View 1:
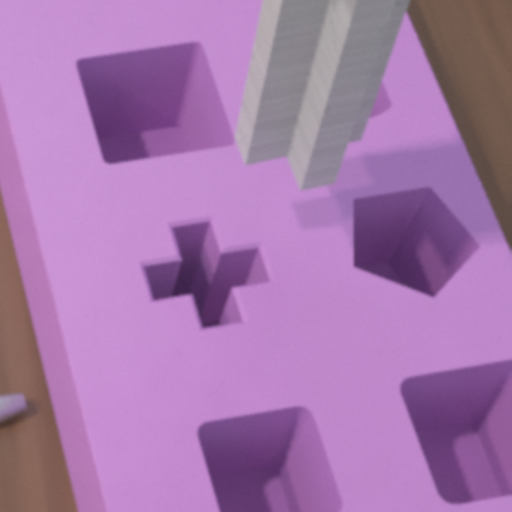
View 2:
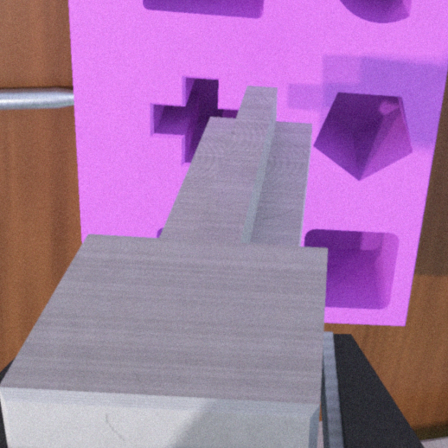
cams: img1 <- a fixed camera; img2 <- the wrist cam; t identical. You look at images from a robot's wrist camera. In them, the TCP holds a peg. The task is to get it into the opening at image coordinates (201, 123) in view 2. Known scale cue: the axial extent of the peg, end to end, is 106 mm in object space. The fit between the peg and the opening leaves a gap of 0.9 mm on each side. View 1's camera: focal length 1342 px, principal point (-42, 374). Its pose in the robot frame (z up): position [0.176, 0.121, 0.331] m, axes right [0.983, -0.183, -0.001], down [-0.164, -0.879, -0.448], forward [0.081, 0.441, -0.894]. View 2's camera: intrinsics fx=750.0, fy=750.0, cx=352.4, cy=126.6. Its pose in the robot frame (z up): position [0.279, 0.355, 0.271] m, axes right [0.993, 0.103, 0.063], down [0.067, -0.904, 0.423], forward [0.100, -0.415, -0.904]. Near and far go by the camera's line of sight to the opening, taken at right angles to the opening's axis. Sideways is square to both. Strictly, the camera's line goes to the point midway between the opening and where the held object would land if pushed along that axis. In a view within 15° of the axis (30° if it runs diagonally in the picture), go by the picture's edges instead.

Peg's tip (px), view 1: (297, 139)
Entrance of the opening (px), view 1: (207, 271)
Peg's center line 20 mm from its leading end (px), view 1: (314, 77)
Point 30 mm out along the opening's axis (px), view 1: (231, 195)
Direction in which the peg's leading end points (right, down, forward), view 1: [0.06, 0.44, 0.90]
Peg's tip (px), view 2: (261, 133)
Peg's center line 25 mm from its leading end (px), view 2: (248, 182)
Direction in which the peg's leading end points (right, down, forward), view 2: [0.00, -0.41, 0.91]
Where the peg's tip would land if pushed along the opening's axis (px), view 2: (266, 89)
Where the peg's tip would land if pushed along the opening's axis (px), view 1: (269, 215)
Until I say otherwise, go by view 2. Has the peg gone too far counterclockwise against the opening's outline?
Yes
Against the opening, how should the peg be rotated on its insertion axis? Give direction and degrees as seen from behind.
Clockwise 2°
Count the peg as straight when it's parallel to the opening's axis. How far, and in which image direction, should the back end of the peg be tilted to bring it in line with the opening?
3° to the right
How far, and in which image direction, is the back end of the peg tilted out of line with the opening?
3° to the left
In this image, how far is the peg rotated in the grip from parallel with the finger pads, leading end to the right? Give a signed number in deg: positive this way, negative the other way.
+5
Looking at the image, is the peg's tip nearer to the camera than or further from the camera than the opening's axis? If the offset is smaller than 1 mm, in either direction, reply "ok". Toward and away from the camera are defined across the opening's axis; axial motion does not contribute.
Nearer
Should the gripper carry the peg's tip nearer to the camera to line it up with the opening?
No
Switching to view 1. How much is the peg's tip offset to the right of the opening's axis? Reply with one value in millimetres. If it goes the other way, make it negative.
+8.9
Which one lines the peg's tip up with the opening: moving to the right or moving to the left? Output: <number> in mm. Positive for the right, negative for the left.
-8.9
